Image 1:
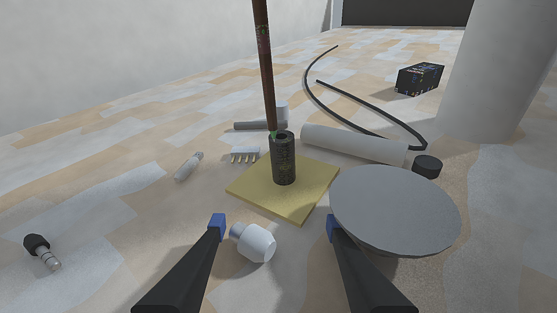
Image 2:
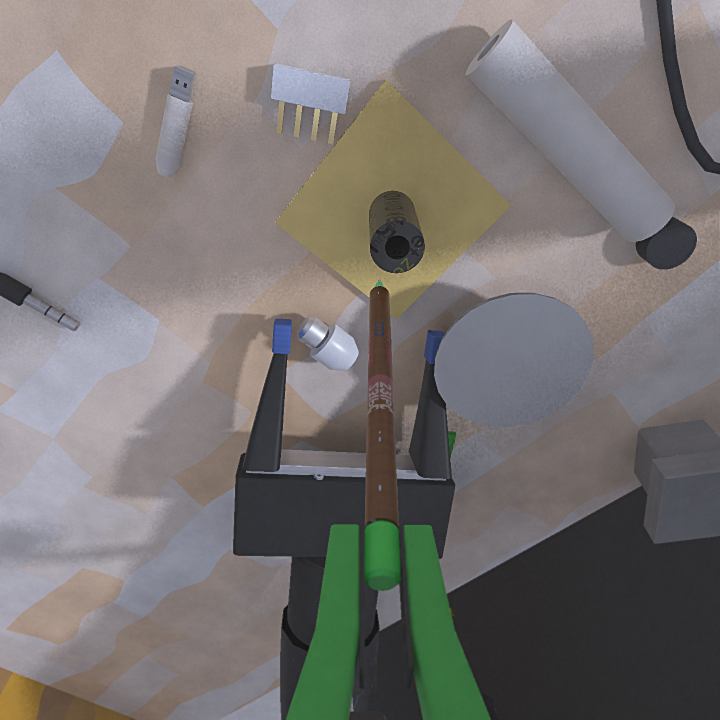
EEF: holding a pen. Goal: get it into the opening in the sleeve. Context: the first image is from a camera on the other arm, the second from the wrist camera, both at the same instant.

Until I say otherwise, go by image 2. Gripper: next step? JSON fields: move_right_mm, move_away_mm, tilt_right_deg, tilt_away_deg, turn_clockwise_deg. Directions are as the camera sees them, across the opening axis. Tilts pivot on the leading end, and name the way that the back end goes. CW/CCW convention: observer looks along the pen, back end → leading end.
{"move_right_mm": 9.0, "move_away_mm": -11.9, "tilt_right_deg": 2, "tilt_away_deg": -5, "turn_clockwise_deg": 0}

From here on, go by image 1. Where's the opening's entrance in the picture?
[281, 136]

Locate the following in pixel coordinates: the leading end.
[274, 141]

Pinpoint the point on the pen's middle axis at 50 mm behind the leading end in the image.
[267, 82]

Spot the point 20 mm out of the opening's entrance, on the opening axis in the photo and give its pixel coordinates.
[279, 115]

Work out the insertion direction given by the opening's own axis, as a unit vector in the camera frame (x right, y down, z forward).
[0.07, 0.81, 0.58]

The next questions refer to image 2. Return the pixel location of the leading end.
[379, 280]

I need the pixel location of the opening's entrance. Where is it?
[397, 247]

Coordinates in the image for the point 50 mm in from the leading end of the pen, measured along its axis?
[380, 348]

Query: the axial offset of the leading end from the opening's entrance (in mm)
3.7 mm

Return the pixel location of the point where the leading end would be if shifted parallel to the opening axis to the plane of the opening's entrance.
[379, 276]

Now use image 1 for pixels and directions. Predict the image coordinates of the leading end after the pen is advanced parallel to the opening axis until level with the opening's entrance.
[274, 145]
